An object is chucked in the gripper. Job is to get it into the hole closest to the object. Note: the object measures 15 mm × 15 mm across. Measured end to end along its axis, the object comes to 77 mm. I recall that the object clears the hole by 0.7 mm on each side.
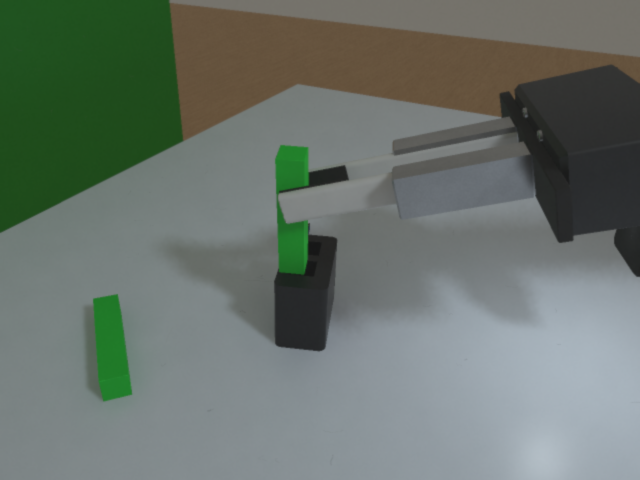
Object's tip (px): (293, 265)
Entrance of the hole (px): (302, 267)
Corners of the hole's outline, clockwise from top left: (291, 259), (317, 261), (313, 276), (286, 274)
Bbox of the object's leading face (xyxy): [278, 256, 307, 274]
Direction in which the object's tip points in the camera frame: [-0.02, 0.79, 0.62]
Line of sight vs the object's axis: 49 degrees
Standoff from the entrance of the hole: 1.1 mm
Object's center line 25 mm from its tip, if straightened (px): (293, 229)
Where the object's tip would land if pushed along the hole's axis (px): (293, 266)
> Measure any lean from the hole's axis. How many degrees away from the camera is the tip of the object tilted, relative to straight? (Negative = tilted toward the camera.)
7°
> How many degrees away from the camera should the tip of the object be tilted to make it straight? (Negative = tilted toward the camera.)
-7°
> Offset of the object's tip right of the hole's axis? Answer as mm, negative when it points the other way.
-5.3
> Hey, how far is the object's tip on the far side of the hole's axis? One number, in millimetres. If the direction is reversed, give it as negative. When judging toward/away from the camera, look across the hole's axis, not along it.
0.7
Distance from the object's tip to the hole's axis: 5.3 mm
